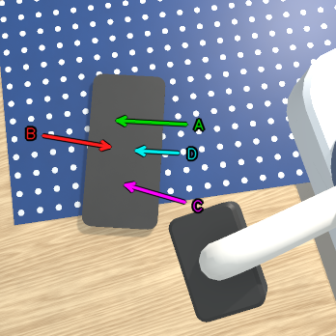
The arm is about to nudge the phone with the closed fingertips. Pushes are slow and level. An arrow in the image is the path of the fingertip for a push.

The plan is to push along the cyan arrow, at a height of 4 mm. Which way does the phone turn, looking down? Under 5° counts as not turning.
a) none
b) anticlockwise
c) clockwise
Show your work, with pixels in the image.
The push goes from (178, 153) to (136, 150).
In the image, it goes mostly left.
The center of mass is at (124, 150).
The push's line passes through the center of mass.
Pushing left, through the center of mass, slides it with almost no turn.
Answer: a
